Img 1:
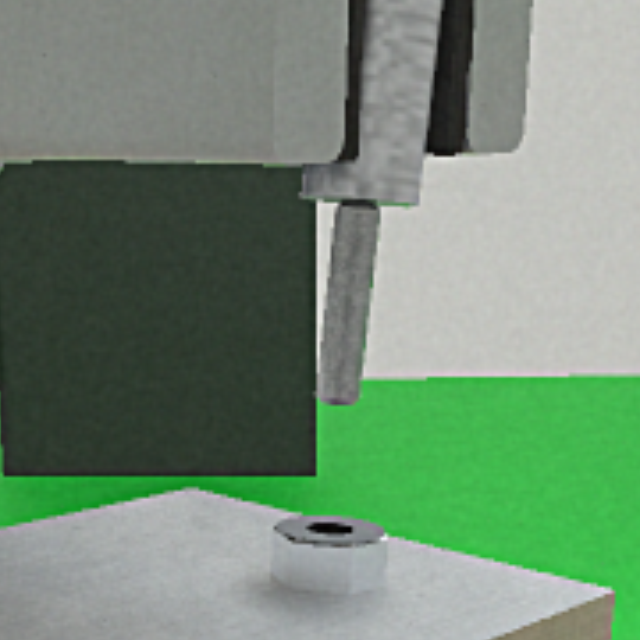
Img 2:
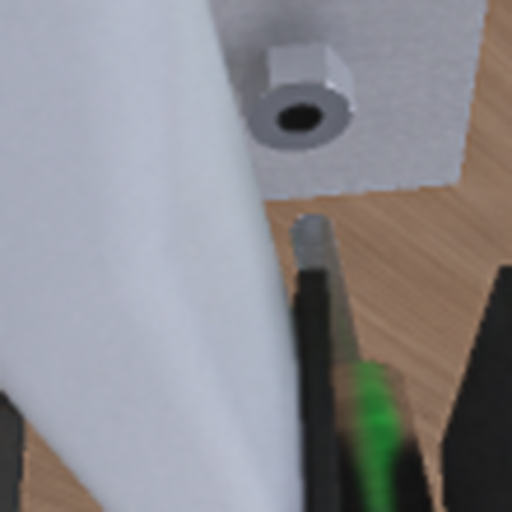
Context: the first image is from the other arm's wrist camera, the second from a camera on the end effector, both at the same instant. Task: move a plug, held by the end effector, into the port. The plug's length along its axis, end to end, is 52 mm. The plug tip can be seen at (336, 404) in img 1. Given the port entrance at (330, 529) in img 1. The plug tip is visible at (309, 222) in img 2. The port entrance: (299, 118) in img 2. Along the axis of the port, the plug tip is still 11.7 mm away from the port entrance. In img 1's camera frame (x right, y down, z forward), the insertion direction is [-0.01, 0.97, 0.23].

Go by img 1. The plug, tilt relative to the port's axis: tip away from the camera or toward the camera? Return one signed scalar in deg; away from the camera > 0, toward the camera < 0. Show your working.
If it were straight, the plug would be seen about 80° from end-on
It's seen about 85° from end-on
Its tail end leans 85 - 80 = 5° away from the camera, so its tip points toward the camera
So: -5

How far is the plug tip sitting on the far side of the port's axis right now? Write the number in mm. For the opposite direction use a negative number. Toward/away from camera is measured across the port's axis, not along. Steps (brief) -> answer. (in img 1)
Img 1: tip at (336, 404), port at (330, 529)
Img 2: tip at (309, 222), port at (299, 118)
Let g be the gap along the axis, d the offset away from img 1's camera, and s the offset to the right in img 1
s ≈ -0.1 mm
In img 1 it looks 11.3 mm out along the axis: 0.97 g + 0.25 d = 11.3
In img 2 it looks 0.0 mm across the axis (right is positive): 0.83 d + 0.55 s = 0.0
Solving: g = 11.6 mm, d = 0.1 mm
So: +0.1

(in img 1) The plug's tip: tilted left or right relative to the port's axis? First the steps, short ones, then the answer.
Tip at (336, 404)
30 mm back along its center line: (374, 61)
If it were straight, that would be at (356, 58)
The difference has a component of 19.2 px right
At about 11.79 px/mm, that's 19.2 / 11.79 = 1.6 mm
Its tail end leans asin(1.6 / 30) = 3° that way, so its tip points left
So: Left
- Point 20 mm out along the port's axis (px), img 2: (316, 301)
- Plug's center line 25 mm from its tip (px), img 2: (361, 463)
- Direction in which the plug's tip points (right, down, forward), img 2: [-0.13, -0.92, 0.37]
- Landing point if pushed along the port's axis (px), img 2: (299, 117)
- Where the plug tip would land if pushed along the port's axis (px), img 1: (329, 528)
